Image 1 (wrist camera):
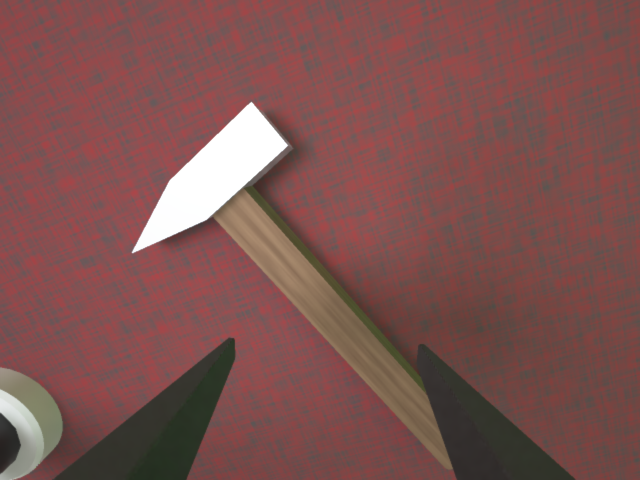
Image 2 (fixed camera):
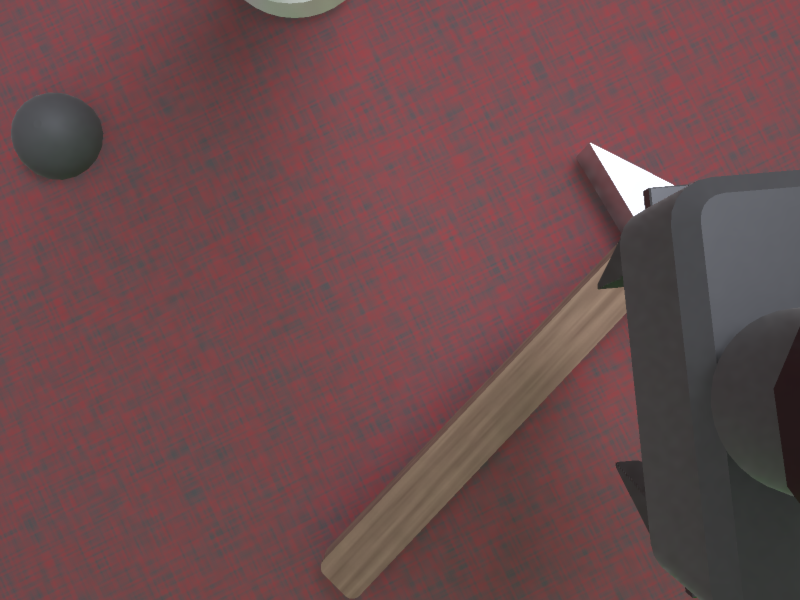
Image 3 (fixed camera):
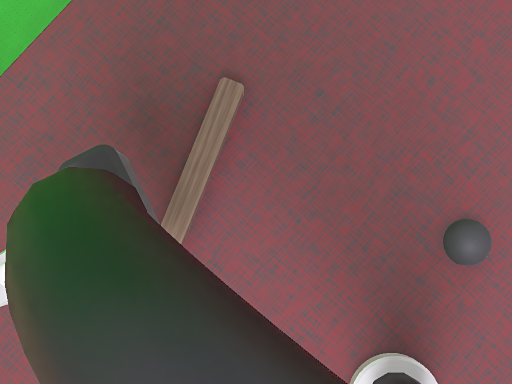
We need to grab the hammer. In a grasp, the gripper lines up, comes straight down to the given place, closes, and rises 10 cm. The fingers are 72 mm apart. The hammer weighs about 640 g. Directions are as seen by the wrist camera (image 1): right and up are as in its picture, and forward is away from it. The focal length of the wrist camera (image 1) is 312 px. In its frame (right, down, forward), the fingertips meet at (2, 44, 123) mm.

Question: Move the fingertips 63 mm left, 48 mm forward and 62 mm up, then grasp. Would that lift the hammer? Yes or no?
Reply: No

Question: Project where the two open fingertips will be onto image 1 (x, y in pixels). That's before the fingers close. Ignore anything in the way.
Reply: (144, 204) and (274, 207)

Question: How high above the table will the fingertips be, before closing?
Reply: 35 mm

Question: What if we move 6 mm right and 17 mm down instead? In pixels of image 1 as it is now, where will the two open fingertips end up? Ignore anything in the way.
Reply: (250, 389) and (432, 396)

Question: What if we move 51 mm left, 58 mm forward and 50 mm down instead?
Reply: (174, 399) and (297, 403)

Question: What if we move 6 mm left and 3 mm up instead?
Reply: (220, 341) and (401, 347)

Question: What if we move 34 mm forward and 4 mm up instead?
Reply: (253, 316) and (396, 320)

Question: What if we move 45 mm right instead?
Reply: (347, 347) and (531, 353)

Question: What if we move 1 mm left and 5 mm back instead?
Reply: (229, 352) and (419, 358)

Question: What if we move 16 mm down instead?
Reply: (235, 388) and (417, 395)

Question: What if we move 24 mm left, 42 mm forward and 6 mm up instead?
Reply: (211, 308) and (346, 312)
